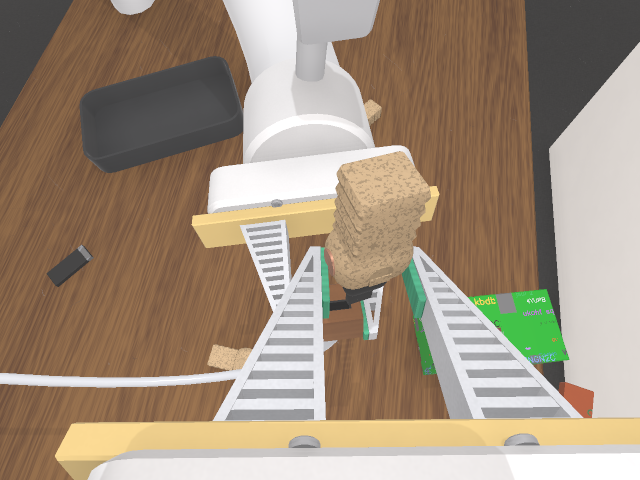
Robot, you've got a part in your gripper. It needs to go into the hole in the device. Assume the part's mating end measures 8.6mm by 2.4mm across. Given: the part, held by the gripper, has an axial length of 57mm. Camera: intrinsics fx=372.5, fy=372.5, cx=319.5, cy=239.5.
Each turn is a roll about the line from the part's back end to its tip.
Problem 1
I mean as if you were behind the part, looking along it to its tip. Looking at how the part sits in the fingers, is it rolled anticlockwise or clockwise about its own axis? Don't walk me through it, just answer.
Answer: anticlockwise

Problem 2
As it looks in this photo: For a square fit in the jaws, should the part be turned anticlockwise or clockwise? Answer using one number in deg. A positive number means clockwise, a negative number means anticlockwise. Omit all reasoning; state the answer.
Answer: 18.9

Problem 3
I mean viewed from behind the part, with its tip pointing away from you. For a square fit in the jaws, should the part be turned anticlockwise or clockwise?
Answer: clockwise

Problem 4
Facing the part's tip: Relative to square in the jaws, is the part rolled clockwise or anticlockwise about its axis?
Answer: clockwise
